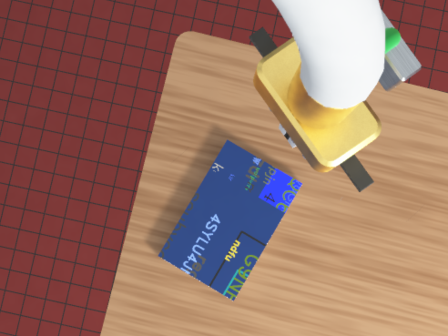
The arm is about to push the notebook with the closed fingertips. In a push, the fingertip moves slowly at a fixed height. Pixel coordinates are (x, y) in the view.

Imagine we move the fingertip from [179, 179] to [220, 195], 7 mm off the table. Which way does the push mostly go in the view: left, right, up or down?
right

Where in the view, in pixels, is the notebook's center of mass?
[230, 219]

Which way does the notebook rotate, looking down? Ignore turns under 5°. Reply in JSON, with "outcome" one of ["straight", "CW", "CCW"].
{"outcome": "CW"}
